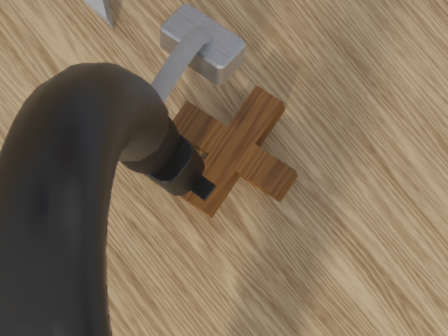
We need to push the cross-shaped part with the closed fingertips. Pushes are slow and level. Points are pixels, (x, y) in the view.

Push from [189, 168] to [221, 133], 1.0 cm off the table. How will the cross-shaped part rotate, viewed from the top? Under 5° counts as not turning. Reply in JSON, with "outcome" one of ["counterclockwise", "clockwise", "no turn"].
{"outcome": "clockwise"}
